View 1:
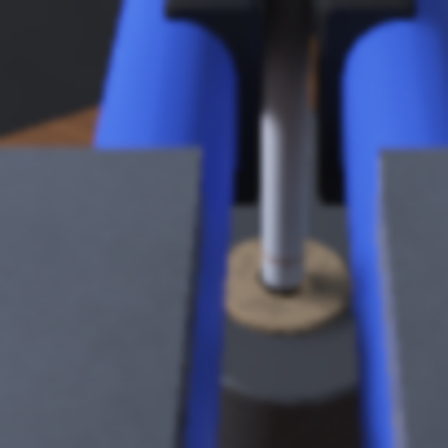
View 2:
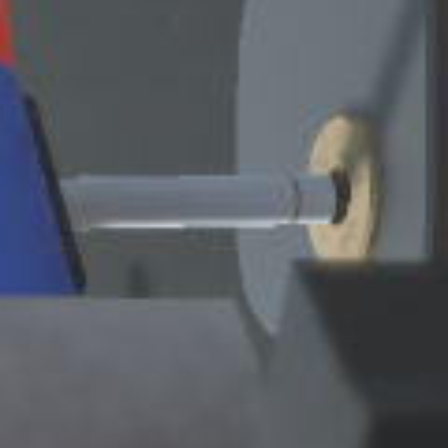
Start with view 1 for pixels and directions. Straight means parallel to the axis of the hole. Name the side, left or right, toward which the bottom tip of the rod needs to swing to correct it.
left
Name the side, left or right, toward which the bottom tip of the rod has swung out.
right
